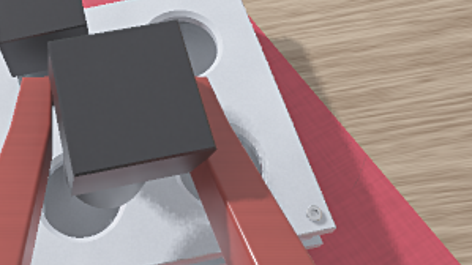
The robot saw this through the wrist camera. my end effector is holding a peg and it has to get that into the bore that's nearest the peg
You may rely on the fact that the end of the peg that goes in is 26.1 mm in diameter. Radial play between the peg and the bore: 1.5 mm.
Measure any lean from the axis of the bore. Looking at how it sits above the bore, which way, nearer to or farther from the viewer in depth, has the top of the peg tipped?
Toward the viewer

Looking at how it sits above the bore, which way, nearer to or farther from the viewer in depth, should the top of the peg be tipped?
Away from the viewer

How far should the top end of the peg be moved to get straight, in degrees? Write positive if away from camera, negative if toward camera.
+10°

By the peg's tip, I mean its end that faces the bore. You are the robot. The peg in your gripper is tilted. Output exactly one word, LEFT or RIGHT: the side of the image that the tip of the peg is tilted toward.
LEFT

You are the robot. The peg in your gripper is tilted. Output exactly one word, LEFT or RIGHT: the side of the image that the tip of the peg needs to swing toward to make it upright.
RIGHT

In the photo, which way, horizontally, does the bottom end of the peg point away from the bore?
Left

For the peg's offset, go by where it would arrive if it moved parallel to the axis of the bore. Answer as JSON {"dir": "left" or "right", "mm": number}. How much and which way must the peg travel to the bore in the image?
{"dir": "left", "mm": 10}

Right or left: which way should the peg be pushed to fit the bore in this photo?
It should be pushed to the left.
